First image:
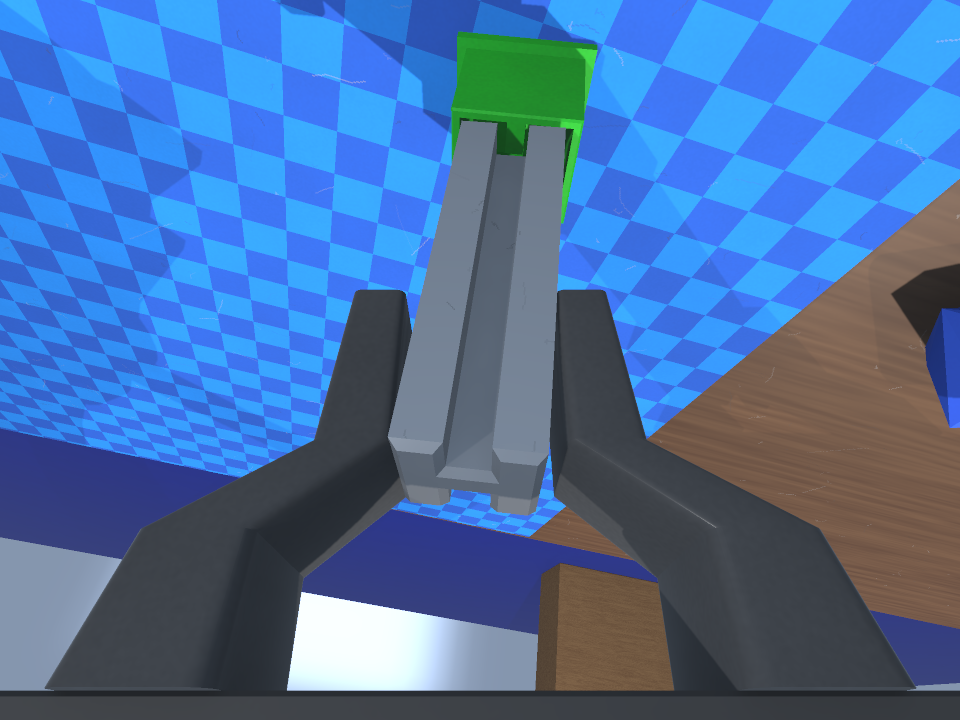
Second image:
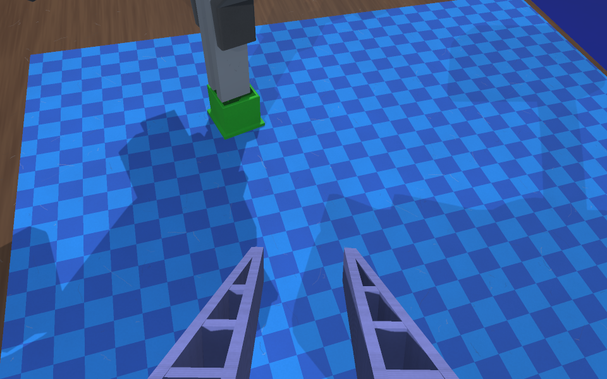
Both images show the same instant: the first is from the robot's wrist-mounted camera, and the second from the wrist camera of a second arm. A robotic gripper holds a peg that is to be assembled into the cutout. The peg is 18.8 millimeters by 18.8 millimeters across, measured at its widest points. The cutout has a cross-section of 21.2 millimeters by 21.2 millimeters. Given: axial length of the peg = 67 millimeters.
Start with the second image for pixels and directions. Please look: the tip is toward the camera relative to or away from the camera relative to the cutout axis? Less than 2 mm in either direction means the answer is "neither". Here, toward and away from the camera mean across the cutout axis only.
neither
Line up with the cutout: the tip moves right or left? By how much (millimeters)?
Right, 2.2 mm
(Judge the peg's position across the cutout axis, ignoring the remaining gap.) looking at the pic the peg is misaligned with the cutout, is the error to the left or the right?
to the left
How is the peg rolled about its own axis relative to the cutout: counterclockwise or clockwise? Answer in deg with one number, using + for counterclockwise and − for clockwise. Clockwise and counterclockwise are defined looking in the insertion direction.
2
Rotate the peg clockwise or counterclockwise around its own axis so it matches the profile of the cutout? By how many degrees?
Clockwise, 2°
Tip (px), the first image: (511, 165)
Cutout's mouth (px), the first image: (511, 171)
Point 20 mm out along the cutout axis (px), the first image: (502, 241)
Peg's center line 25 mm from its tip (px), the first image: (499, 256)
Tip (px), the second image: (229, 89)
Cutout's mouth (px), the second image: (233, 90)
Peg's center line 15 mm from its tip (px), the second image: (227, 70)
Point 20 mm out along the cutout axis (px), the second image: (230, 63)
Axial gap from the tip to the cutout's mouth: 1.2 mm
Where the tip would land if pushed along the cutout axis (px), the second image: (229, 91)
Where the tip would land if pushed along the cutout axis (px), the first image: (512, 161)
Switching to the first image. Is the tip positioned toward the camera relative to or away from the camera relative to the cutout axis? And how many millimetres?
Toward, 2.4 mm
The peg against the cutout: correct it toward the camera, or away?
away
